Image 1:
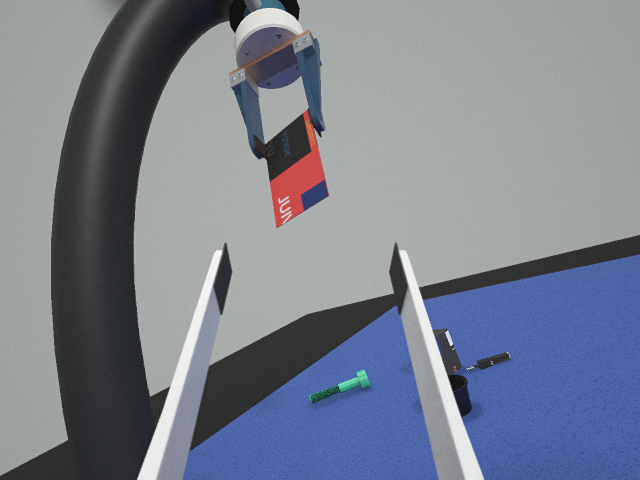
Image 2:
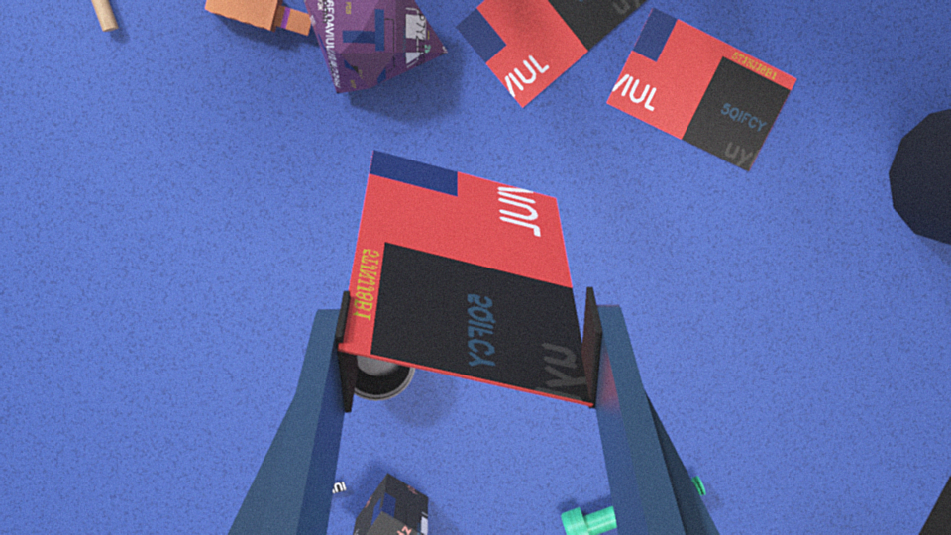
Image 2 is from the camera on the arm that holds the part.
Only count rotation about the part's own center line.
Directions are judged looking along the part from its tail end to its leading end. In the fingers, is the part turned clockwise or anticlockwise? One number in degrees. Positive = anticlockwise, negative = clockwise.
-18
